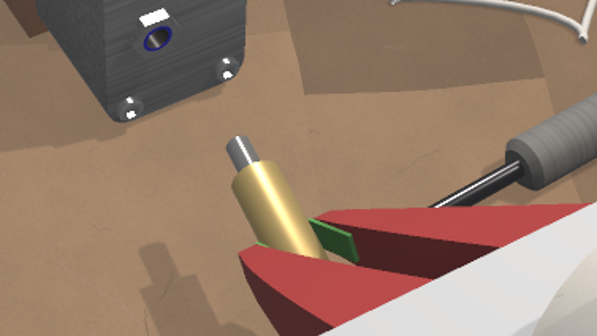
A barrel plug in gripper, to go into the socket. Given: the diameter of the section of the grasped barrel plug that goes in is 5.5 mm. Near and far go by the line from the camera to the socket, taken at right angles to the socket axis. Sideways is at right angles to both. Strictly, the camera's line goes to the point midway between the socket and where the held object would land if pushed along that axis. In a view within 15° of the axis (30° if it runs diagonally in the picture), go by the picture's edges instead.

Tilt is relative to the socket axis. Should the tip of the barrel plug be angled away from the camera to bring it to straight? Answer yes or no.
no

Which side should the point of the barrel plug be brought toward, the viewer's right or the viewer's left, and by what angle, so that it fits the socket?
The viewer's left, 7°
